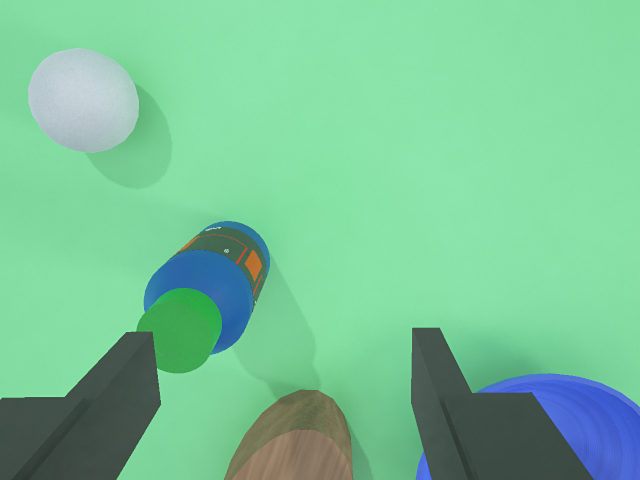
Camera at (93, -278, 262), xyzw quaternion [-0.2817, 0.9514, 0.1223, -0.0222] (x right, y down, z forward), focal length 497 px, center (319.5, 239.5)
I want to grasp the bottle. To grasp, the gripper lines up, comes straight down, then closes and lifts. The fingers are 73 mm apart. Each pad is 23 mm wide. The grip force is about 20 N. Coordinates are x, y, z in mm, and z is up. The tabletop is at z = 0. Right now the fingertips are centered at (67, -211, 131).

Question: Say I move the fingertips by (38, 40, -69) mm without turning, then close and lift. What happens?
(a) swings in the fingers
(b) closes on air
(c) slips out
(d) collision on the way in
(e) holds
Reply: e

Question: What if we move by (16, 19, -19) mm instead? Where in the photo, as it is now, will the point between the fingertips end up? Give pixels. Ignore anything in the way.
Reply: (217, 354)

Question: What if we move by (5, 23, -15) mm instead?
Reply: (238, 388)
